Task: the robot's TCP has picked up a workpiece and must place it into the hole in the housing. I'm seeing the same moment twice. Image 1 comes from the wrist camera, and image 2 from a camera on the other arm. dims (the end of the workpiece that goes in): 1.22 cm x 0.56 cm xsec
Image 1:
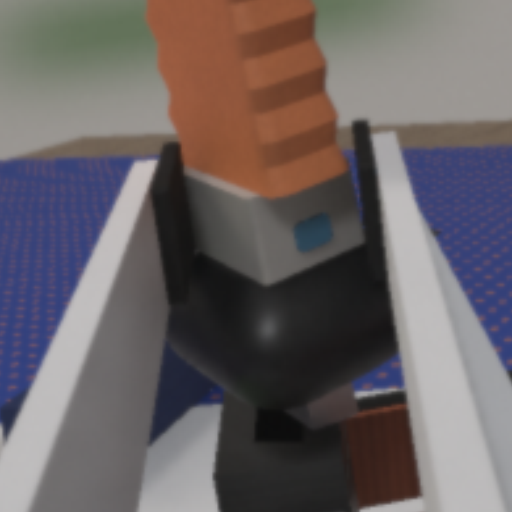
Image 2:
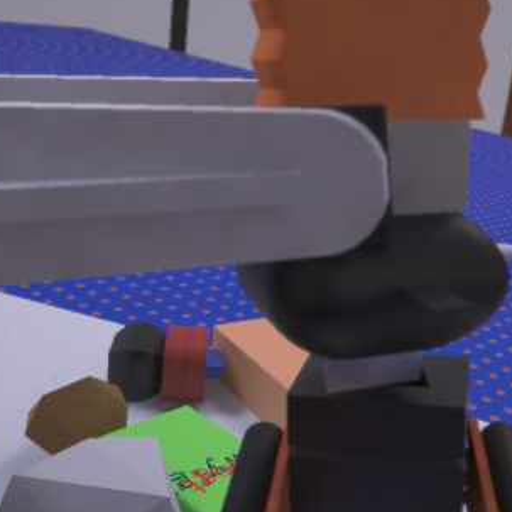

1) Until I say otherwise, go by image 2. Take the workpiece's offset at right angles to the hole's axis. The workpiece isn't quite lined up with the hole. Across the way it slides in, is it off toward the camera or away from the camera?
toward
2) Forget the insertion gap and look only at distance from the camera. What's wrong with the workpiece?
Too close to the camera.
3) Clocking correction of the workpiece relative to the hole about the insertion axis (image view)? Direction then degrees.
CW 31 deg
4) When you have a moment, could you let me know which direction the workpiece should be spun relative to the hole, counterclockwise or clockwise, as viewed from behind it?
Clockwise
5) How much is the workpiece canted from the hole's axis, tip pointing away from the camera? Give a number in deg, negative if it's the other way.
-3
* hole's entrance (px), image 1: (279, 417)
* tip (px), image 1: (313, 408)
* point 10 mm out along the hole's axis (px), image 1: (267, 343)
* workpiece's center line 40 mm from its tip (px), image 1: (244, 96)
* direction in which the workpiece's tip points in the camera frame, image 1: [0.19, 0.97, 0.17]
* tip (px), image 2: (366, 378)
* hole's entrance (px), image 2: (383, 374)
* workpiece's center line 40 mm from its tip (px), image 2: (371, 42)
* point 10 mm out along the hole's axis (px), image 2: (383, 301)
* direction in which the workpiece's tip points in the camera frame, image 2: [-0.02, 0.97, 0.23]
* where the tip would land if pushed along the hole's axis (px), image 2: (366, 388)
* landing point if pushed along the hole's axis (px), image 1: (315, 418)
